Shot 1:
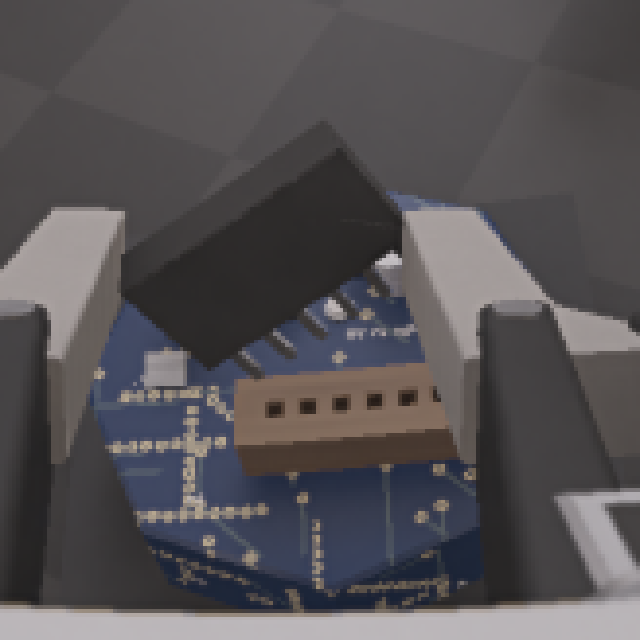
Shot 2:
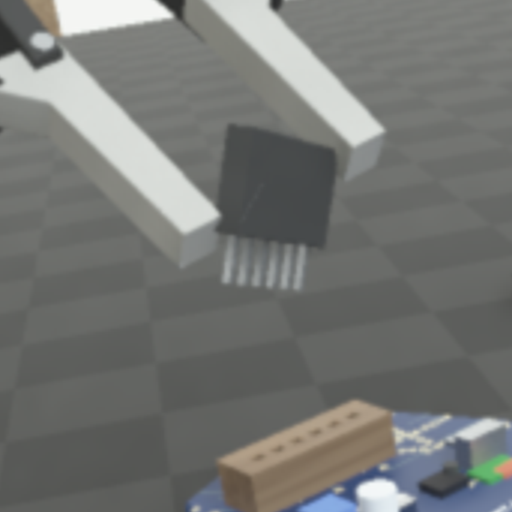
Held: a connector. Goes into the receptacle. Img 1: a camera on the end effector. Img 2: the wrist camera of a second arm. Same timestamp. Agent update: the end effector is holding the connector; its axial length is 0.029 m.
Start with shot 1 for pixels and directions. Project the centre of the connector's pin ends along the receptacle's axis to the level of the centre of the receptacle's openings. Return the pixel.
(360,437)
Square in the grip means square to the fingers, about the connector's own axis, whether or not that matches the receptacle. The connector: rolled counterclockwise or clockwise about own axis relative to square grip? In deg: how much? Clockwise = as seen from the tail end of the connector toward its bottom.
counterclockwise, 19°
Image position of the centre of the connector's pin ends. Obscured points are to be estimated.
(338,323)
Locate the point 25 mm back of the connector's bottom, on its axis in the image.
(240,226)
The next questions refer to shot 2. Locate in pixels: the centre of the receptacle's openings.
(305,435)
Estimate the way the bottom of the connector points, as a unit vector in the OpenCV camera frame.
[-0.15, 0.96, 0.22]
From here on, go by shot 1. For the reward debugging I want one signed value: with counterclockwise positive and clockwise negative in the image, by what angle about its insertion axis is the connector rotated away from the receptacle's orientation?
19°
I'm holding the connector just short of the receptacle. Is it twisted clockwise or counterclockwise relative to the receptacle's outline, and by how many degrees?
Counterclockwise, 19 degrees.
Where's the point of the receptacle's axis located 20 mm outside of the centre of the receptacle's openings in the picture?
(344,331)
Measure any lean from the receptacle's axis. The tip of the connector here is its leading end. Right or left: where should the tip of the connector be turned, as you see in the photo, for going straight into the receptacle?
left
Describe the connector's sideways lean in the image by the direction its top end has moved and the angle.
Left, 22°
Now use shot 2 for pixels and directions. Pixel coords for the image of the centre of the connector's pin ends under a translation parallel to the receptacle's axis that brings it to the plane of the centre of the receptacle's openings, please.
(286,429)
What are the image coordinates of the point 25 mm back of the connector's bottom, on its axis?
(283,159)
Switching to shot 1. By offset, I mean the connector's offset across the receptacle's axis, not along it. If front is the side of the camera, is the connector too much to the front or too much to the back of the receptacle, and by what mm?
Too much to the front, 6.3 mm.
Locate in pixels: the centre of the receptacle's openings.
(357,402)
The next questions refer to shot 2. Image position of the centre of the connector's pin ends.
(264,286)
